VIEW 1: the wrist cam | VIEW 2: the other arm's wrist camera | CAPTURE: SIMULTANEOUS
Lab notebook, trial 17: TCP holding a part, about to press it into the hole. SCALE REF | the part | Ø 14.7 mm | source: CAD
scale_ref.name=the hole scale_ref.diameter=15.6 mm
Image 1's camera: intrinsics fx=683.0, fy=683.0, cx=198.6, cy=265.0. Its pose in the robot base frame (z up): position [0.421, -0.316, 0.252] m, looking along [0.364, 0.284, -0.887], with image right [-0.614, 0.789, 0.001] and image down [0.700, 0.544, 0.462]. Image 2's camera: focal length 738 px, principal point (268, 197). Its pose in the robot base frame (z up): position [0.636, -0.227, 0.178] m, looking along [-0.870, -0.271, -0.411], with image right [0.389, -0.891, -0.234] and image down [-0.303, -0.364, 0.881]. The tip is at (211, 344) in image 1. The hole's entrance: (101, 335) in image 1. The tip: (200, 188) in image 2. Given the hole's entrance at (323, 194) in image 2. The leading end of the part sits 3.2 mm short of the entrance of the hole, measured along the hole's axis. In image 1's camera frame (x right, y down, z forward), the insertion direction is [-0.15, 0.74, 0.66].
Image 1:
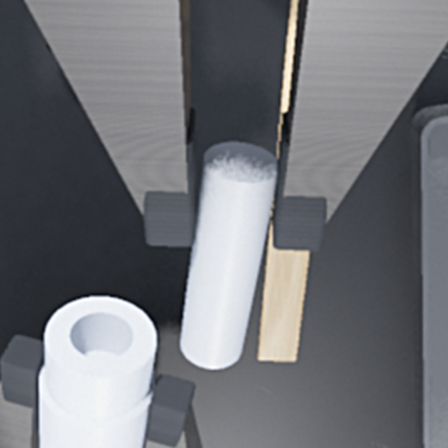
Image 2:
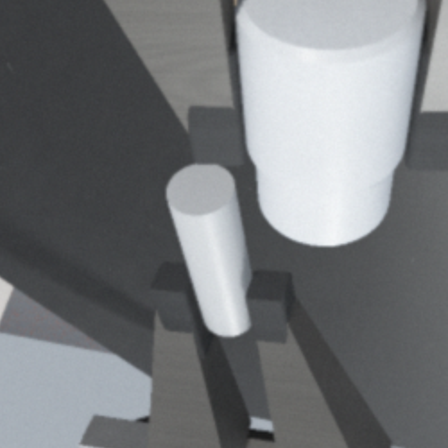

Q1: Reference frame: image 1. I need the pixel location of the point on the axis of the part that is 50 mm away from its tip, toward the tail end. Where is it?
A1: (240, 168)

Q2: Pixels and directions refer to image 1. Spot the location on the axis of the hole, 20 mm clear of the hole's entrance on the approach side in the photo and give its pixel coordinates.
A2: (106, 275)

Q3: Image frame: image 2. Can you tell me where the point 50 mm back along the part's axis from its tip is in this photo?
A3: (229, 308)

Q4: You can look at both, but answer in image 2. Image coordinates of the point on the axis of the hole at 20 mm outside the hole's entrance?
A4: (322, 250)

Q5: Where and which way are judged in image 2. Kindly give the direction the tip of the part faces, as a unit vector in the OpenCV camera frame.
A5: [-0.09, -0.63, -0.77]

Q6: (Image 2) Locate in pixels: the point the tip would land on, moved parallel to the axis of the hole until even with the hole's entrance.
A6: (198, 178)

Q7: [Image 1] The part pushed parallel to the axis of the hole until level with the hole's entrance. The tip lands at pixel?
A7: (209, 353)

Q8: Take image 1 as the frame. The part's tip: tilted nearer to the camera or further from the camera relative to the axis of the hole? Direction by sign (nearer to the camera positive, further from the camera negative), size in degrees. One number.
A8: 1

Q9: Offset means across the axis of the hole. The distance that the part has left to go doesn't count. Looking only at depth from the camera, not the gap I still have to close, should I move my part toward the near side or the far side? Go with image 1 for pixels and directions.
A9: Toward the far side.

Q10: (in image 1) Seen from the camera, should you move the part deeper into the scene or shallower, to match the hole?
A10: Deeper

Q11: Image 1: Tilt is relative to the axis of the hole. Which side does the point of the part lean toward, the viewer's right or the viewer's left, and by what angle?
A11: The viewer's right, 3°

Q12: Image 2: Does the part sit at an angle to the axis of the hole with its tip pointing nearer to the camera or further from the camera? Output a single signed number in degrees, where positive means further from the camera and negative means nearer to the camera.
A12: 0
